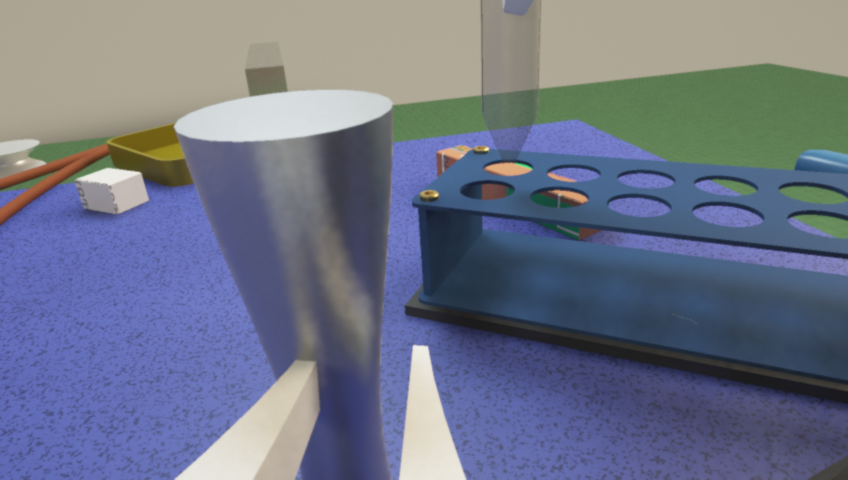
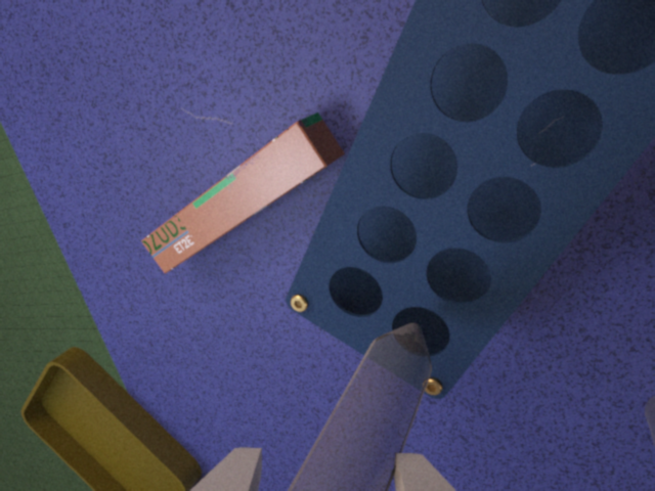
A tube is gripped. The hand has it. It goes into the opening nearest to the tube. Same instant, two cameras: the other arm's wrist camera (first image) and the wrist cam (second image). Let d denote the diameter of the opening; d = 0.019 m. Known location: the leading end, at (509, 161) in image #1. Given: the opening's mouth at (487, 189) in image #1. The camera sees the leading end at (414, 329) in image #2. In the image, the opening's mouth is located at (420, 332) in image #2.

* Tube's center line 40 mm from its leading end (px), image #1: (510, 34)
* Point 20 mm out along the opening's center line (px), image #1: (486, 132)
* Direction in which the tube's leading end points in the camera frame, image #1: [0.06, 0.90, 0.44]
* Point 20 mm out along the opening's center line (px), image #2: (403, 369)
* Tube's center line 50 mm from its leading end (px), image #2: (356, 454)
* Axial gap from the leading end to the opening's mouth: 10 mm
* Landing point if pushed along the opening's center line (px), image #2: (421, 312)
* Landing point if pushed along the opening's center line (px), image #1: (509, 188)
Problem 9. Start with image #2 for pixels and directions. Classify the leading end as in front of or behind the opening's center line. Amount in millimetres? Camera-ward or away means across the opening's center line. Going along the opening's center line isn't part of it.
In front, 7 mm
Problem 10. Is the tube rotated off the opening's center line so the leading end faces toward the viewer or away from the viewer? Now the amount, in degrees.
0 degrees
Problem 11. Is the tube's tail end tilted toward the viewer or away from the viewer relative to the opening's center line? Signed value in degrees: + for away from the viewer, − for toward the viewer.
0
